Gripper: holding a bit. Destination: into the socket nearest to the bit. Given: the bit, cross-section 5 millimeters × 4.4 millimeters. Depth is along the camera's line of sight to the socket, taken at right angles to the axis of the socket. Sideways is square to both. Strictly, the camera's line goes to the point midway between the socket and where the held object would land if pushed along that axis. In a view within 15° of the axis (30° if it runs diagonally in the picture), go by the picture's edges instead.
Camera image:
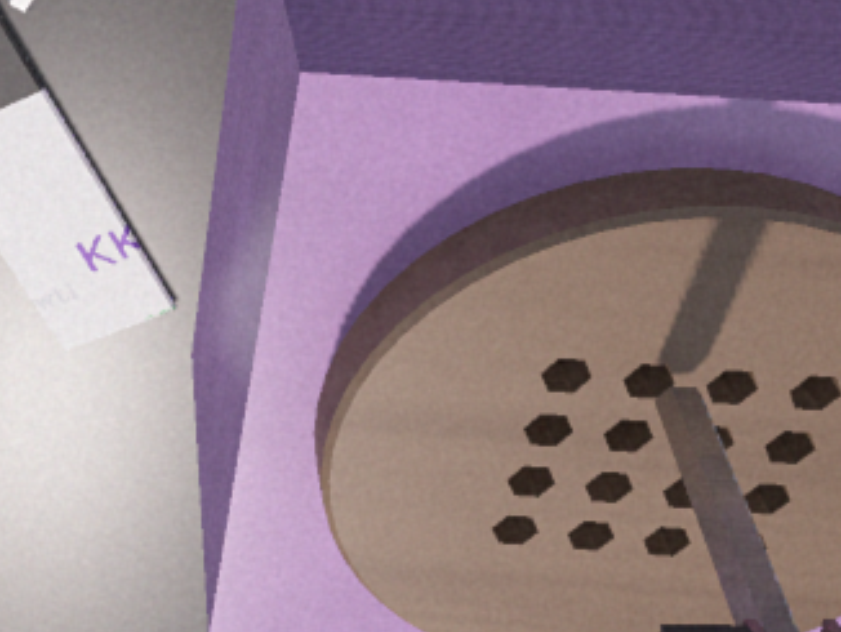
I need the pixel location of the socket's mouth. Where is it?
x=648, y=381
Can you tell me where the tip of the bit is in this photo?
x=679, y=400
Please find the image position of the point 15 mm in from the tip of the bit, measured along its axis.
x=720, y=508
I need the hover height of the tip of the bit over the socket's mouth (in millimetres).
3
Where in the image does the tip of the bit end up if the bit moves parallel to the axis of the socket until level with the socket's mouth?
x=669, y=382
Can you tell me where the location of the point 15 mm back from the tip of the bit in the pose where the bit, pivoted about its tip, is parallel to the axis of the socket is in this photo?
x=736, y=510
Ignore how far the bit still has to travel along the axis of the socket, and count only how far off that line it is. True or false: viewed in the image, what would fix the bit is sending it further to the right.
False
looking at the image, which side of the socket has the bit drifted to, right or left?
right
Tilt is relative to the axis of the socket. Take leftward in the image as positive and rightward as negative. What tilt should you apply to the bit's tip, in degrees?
4°
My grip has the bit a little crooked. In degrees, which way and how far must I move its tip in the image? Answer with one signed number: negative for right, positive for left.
4°
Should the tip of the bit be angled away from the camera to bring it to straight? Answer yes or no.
no
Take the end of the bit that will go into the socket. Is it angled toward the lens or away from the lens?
Away from the lens
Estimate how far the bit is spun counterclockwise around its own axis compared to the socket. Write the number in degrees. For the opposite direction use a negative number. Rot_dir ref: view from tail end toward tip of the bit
6
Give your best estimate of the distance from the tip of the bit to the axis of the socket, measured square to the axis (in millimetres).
2
